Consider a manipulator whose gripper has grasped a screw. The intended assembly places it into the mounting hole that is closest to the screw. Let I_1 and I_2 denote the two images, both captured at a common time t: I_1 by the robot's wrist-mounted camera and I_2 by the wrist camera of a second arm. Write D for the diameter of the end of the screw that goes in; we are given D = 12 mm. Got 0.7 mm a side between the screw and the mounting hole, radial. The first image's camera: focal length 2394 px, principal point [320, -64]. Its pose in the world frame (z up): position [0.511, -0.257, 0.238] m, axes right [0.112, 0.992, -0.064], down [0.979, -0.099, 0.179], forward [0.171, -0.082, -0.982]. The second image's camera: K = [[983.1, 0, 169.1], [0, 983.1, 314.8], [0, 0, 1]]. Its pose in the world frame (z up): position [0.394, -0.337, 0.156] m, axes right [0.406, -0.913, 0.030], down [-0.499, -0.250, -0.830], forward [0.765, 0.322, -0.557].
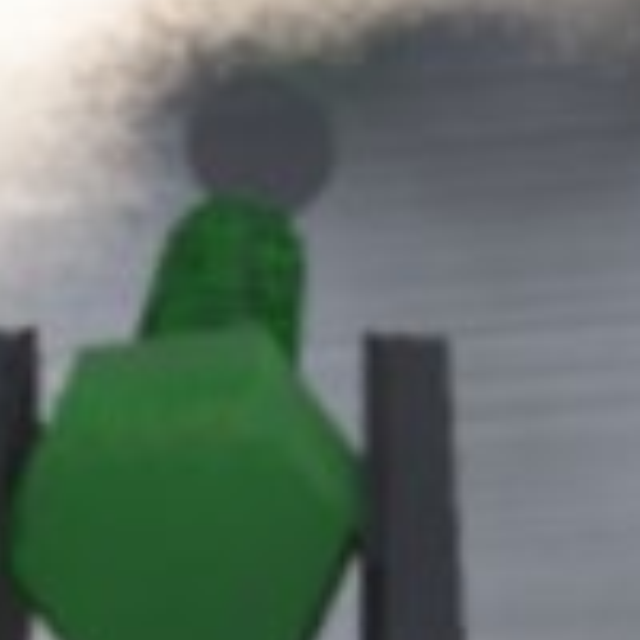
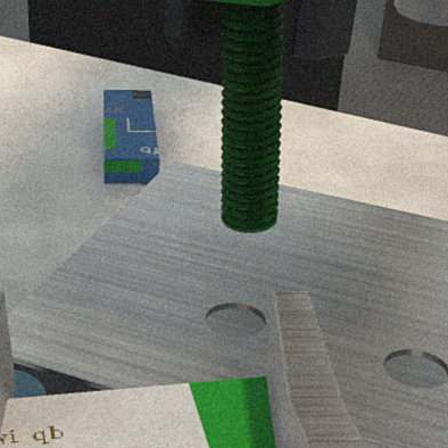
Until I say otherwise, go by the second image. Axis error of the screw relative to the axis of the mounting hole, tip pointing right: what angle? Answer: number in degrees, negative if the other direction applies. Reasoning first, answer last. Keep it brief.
Tip at [249, 220]
30 mm back along its center line: [252, 82]
If it were straight, that would be at [261, 81]
The difference has a component of 9.0 px left
At about 5.24 px/mm, that's 9.0 / 5.24 = 1.7 mm
Its tail end leans asin(1.7 / 30) = 3° that way, so its tip points right
Final answer: 3
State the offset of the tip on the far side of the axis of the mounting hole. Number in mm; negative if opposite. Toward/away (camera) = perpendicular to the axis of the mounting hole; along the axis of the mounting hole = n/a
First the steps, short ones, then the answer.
The second image: tip at [249, 220], mounting hole at [235, 319]
The first image: tip at [234, 264], mounting hole at [260, 150]
Let g be the gap along the axis, d the offset away from the second image's camera, and s the offset to the right in the second image
s ≈ 1.2 mm
In the second image it looks 20.9 mm out along the axis: 0.83 g + 0.56 d = 20.9
In the first image it looks 0.8 mm across the axis (right is positive): 0.67 d - 0.74 s = 0.8
Solving: g = 23.5 mm, d = 2.5 mm
Final answer: 2.5
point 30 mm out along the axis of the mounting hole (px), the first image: [225, 256]
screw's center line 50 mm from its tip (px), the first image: [187, 504]
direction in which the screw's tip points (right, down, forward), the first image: [0.02, -0.14, 0.99]
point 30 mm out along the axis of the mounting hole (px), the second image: [245, 197]
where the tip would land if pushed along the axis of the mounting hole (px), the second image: [241, 313]
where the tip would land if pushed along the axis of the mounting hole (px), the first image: [260, 181]
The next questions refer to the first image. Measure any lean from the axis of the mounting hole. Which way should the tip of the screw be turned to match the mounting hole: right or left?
Right
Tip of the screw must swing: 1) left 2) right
2
